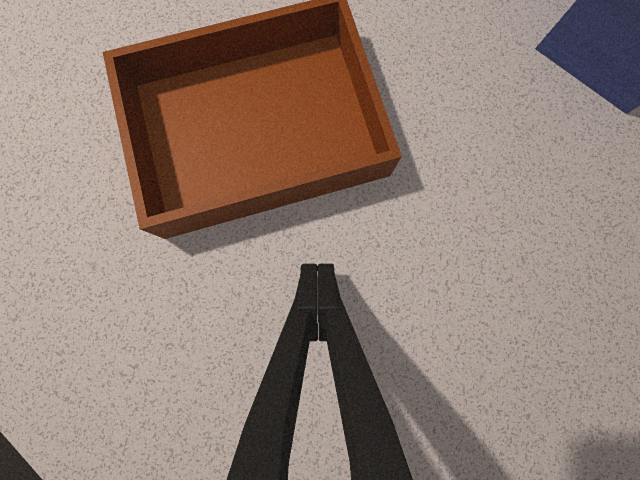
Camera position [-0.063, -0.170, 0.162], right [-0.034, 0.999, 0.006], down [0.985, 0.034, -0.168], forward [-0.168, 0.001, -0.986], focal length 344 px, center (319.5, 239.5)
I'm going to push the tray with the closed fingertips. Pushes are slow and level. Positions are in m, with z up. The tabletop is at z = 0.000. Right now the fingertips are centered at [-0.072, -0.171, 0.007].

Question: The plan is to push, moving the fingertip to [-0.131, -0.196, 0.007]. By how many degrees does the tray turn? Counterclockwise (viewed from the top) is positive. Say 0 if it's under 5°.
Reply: 0
